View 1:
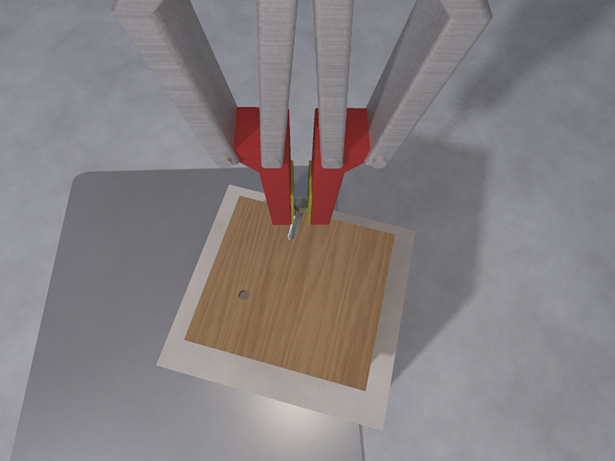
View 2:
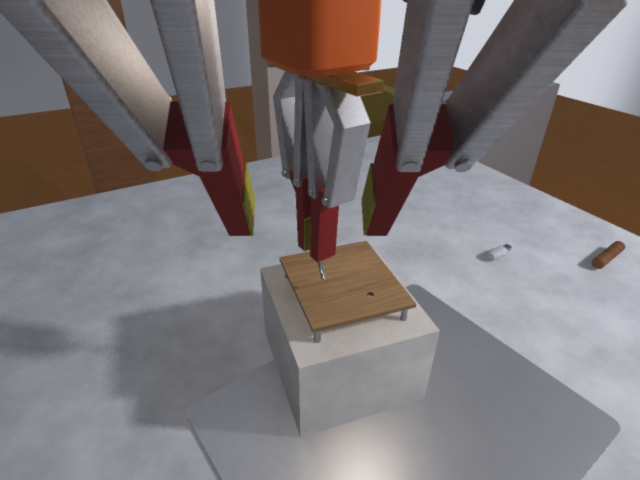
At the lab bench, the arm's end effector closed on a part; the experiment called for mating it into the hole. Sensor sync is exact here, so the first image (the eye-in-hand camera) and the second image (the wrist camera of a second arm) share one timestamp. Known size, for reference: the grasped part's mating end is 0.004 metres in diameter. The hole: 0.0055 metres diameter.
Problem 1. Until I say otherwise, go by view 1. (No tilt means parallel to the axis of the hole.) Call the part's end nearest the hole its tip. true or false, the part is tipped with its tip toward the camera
true
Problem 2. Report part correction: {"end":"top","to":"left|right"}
{"end":"top","to":"left"}
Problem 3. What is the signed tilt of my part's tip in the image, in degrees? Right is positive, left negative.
-12°
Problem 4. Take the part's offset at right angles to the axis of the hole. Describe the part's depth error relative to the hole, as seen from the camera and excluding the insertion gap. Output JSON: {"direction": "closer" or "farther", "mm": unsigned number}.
{"direction": "farther", "mm": 20.3}
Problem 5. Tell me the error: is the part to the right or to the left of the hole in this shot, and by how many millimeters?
To the right, 29.6 millimeters
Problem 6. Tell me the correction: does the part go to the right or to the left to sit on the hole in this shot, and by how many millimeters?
To the left, 29.6 millimeters
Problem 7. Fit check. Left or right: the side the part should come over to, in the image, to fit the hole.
Left
